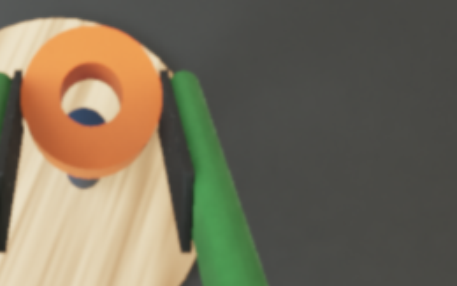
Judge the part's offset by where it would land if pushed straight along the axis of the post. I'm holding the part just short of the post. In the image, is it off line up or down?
up

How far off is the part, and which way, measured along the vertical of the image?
2.0 mm toward the top

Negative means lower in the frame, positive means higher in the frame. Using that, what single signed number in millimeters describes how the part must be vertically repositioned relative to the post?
-2.0 mm

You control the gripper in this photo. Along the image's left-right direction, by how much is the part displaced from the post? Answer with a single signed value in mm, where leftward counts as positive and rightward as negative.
-1.2 mm

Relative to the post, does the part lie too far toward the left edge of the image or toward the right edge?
It lies too far toward the right edge.
